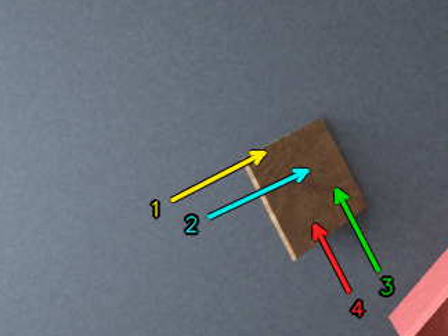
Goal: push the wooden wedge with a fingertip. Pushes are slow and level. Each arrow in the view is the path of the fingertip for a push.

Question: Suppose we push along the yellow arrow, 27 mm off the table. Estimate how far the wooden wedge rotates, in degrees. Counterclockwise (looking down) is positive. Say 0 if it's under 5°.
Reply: -29
